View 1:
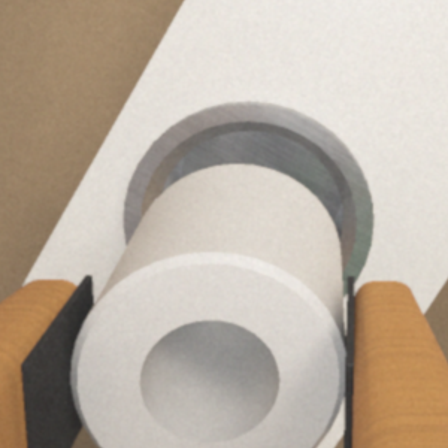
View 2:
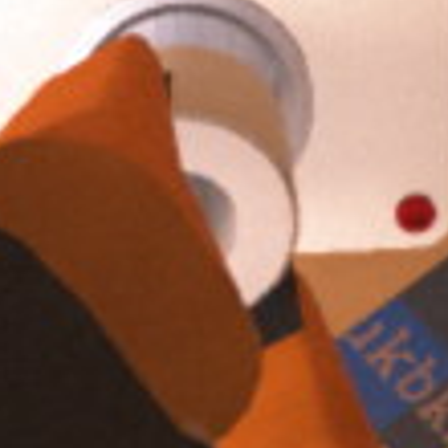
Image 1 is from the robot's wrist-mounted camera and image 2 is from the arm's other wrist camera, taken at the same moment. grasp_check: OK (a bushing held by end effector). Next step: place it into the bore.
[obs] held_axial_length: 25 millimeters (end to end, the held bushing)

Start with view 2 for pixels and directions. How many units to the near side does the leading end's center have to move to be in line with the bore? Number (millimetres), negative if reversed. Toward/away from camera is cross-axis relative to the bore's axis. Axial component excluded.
-0.1
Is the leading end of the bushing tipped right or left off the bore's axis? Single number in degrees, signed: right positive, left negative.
+1.3
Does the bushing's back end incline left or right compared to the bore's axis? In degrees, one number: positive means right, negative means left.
-1.3
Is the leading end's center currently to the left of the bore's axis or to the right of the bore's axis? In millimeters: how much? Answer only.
0.0 mm
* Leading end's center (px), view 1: (238, 261)
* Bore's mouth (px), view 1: (249, 224)
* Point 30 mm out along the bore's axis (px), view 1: (209, 344)
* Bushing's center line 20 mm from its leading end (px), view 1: (217, 352)
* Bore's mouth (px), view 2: (184, 110)
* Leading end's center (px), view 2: (184, 143)
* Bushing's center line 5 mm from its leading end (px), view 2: (183, 157)
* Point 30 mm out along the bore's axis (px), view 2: (184, 210)
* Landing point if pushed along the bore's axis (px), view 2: (184, 109)
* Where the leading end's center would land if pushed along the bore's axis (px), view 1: (250, 224)
